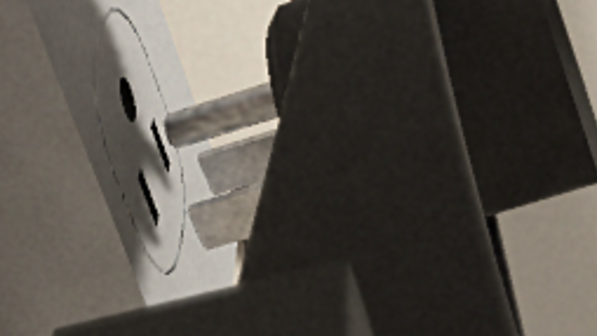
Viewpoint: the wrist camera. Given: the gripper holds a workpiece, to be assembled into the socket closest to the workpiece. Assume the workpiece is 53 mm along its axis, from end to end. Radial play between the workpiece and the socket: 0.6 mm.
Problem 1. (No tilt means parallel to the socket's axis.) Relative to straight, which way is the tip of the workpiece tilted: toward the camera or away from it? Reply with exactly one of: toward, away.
away

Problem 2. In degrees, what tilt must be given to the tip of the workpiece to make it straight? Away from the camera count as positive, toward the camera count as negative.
-2°

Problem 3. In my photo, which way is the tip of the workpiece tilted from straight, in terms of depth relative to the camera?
Away from the camera

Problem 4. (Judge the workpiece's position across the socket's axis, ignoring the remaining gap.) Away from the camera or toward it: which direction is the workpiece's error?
Away from the camera.

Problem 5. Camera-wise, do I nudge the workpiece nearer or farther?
nearer

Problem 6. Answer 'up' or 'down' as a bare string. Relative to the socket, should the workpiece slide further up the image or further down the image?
up

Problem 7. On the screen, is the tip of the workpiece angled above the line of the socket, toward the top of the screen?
No

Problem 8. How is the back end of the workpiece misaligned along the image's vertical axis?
Tilted up
